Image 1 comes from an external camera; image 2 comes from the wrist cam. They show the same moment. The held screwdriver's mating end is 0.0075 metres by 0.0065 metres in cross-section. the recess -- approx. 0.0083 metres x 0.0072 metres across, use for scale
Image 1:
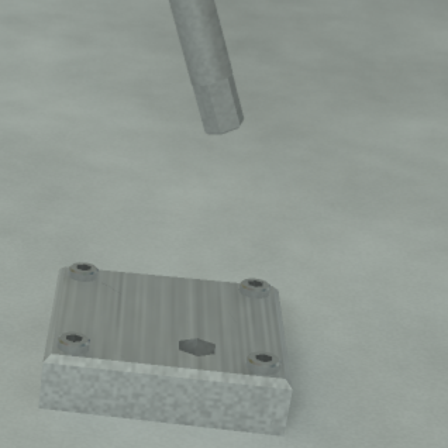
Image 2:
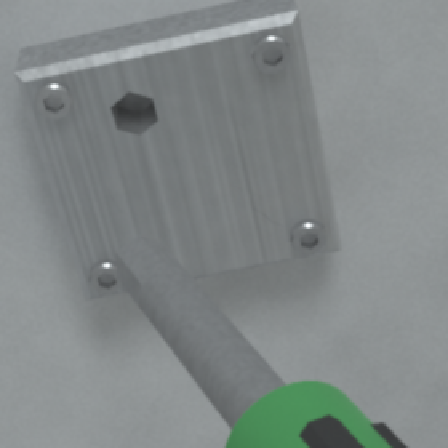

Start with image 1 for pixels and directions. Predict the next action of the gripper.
Tilt the held screwdriver's back end 21.4 degrees right, pivoting on its tip. Twist it 13.2 degrees counterclockwise, as seen from its back end. Shift the held screwdriver 1 mm right. Then push it straight in.
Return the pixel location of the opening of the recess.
(197, 347)
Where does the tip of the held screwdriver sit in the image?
(225, 128)
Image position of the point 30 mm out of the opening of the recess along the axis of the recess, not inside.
(218, 207)
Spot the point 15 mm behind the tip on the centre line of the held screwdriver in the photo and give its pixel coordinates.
(205, 52)
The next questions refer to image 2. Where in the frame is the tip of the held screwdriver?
(138, 259)
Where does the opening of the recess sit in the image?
(134, 113)
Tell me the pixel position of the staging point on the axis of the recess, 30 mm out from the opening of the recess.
(132, 202)
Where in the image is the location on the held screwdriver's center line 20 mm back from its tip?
(198, 332)
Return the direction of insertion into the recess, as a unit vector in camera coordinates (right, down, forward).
[0.00, -0.47, 0.88]
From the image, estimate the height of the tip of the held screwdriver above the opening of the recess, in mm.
46
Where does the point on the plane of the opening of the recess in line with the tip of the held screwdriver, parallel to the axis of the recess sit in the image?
(140, 112)
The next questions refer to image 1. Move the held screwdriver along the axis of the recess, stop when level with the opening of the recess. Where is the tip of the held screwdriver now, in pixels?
(192, 346)
